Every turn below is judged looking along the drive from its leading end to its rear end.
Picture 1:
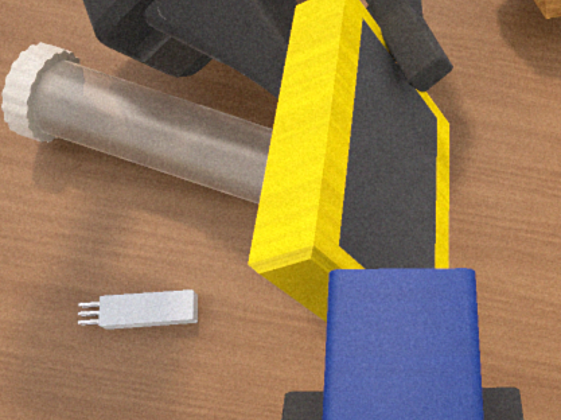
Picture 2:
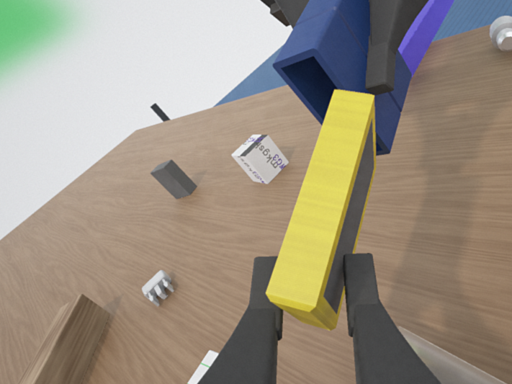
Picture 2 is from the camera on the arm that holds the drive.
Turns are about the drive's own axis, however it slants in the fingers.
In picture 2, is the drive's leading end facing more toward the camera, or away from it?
away
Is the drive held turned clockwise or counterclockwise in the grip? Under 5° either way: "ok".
clockwise
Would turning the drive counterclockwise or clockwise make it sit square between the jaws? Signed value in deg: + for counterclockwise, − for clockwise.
9.0
